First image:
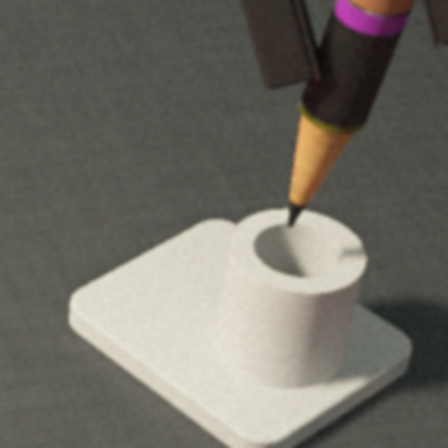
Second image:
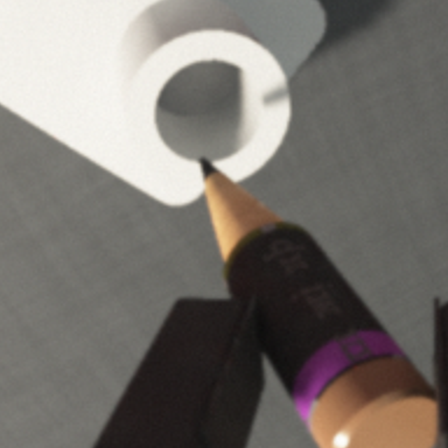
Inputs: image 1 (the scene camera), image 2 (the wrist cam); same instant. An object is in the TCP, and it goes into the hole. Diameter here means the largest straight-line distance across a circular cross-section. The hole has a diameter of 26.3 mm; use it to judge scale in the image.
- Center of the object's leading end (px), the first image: [289, 225]
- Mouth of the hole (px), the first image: [297, 250]
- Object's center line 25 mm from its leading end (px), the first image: [314, 160]
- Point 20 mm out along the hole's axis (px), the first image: [308, 195]
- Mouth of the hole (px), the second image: [208, 112]
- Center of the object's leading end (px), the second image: [202, 161]
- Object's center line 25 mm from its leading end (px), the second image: [239, 218]
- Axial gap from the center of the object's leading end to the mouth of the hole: 13.1 mm
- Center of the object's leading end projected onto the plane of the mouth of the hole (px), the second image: [193, 138]
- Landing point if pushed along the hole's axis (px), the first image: [282, 261]
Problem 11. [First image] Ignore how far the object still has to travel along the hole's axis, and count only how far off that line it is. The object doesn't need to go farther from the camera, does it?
Yes, it does.
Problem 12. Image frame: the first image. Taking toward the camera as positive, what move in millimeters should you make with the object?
-6.6 mm
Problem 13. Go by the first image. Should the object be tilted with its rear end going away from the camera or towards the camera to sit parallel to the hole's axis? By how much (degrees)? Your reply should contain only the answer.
4° away
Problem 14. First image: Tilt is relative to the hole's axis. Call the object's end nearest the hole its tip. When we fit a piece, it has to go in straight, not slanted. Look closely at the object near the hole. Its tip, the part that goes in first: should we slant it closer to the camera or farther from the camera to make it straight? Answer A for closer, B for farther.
A
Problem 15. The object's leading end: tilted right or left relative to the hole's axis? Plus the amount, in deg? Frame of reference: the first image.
8° left
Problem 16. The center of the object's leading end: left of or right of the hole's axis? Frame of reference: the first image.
Left
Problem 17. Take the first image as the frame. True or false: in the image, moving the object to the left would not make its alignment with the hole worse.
False
